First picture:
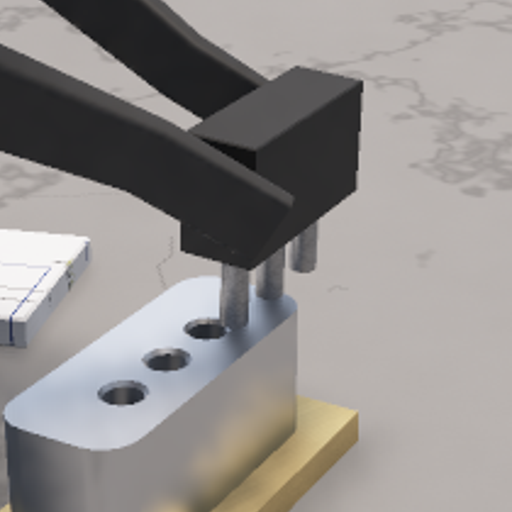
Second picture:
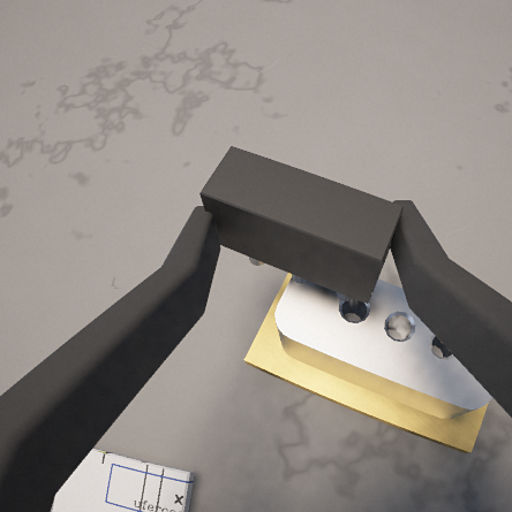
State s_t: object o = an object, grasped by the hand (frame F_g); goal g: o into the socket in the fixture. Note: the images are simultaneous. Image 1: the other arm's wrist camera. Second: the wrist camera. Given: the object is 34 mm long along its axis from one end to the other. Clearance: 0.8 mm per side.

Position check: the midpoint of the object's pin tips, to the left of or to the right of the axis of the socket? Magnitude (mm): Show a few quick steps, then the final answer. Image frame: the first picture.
Lower end at [269, 293], socket at [166, 359]
Gap along the axis ≈ 0.3 mm
Pushed straight in, it lands at [269, 295]
Its miss has a component of 103.1 px to the right
Scale that way ≈ 6.16 px/mm
Offset = 103.1 / 6.16 = 16.7 mm
=> right, 16.7 mm

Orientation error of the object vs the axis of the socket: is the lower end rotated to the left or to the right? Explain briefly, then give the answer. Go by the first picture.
Lower end at [269, 293]
30 mm back along its center line: [276, 128]
If it were straight, that would be at [269, 127]
The difference has a component of 6.8 px to the right
At about 6.16 px/mm, that's 6.8 / 6.16 = 1.1 mm
Its upper end leans asin(1.1 / 30) = 2° that way, so its lower end points to the left
=> left

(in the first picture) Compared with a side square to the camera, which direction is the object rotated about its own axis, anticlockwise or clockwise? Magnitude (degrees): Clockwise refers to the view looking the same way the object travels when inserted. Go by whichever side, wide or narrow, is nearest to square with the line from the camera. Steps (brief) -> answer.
Across its lower end, its midline runs from [258, 290] to [280, 296]
Square to the camera, that would run from [256, 293] to [282, 294]
So it's rolled about 28° clockwise
=> clockwise, 28°

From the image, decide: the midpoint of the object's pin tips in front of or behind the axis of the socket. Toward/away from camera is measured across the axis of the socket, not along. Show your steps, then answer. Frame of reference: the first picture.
The first picture: lower end at [269, 293], socket at [166, 359]
The second picture: lower end at [301, 274], socket at [399, 326]
Let g be the gap along the axis, d the offset away from the first picture's camera, and s the offset to the right in the first picture
s ≈ 16.7 mm
In the first picture it looks 10.4 mm out along the axis: 0.88 g + 0.47 d - 0.02 s = 10.4
In the second picture it looks -2.0 mm out along the axis: 0.33 g - 0.63 d + 0.71 s = -2.0
Solving: g = 0.4 mm, d = 22.2 mm
=> behind

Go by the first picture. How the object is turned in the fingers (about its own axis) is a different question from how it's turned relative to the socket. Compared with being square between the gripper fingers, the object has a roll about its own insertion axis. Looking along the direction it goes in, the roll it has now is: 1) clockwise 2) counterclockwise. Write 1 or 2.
1

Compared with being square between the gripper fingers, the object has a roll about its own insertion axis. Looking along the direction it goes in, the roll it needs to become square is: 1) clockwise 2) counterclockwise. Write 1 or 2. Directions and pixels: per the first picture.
2

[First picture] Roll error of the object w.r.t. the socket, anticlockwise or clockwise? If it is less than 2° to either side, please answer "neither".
neither

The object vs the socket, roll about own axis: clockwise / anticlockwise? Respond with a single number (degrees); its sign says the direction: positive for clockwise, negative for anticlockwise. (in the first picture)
-1
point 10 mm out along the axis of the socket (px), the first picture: [165, 301]
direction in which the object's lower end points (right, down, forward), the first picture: [-0.05, 0.92, 0.39]
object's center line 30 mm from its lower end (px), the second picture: [300, 210]
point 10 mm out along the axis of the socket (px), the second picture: [407, 314]
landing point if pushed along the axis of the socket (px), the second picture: [301, 275]
